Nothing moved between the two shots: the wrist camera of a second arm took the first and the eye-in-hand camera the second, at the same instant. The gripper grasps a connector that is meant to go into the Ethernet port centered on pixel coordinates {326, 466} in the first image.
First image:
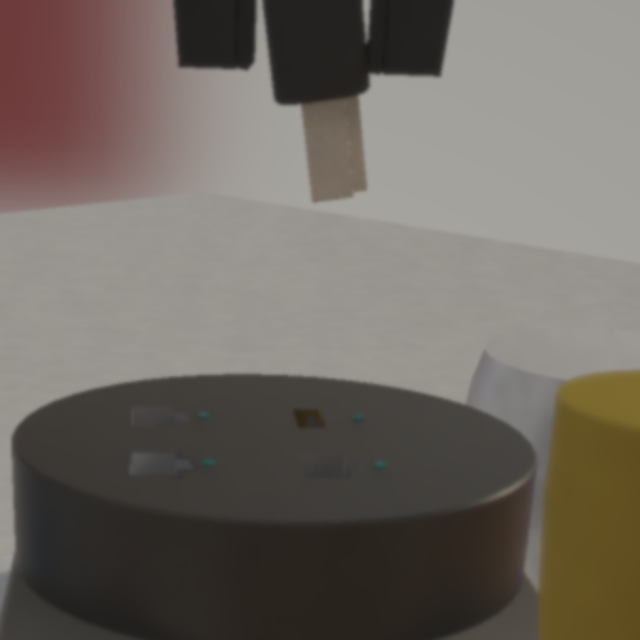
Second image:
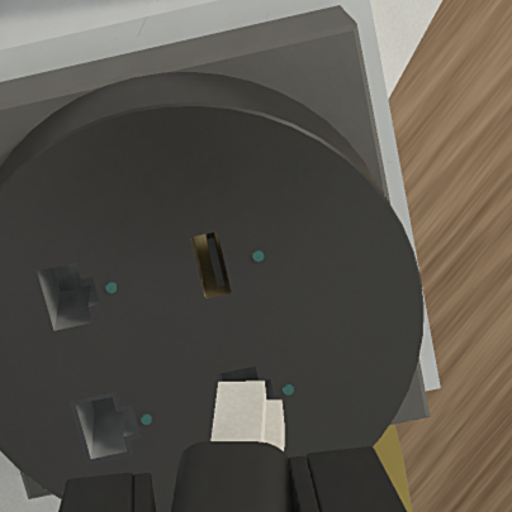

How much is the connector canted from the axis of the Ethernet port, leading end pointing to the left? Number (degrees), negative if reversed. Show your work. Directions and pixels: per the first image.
Leading end at (332, 191)
20 mm back along its center line: (318, 57)
If it were straight, that would be at (340, 55)
The difference has a component of 21.3 px to the left
At about 6.52 px/mm, that's 21.3 / 6.52 = 3.3 mm
Its back end leans asin(3.3 / 20) = 9° that way, so its leading end points to the right
Answer: -9

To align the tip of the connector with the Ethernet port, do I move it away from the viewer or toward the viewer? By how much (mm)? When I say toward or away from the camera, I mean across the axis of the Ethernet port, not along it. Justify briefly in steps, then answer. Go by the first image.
The first image: leading end at (332, 191), Ethernet port at (326, 466)
The second image: leading end at (245, 413), Ethernet port at (242, 398)
Let g be the gap along the axis, d the offset away from the first image's camera, and s the offset to the right in the first image
s ≈ -1.4 mm
In the first image it looks 43.2 mm out along the axis: 0.96 g + 0.29 d = 43.2
In the second image it looks 2.1 mm out along the axis: 0.55 g - 0.83 d + 0.05 s = 2.1
Solving: g = 38.2 mm, d = 22.7 mm
Answer: Toward, 22.7 mm

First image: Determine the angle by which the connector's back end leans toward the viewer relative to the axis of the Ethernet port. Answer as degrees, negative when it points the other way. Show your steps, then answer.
If it were straight, the connector would be seen about 83° from end-on
It's seen about 78° from end-on
Its back end leans 83 - 78 = 5° toward the viewer, so its leading end points away from the viewer
Answer: +5

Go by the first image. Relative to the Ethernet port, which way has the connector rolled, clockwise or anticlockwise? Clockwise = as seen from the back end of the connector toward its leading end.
Clockwise
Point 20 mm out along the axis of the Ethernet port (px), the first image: (333, 338)
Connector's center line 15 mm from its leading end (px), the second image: (238, 490)
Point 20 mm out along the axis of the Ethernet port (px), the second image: (254, 466)
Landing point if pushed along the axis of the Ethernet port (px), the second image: (224, 289)
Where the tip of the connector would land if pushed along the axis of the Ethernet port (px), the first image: (319, 426)

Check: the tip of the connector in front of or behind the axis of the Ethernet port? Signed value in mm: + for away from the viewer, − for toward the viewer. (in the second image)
-22.7

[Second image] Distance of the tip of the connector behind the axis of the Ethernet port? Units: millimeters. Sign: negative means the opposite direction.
-22.7
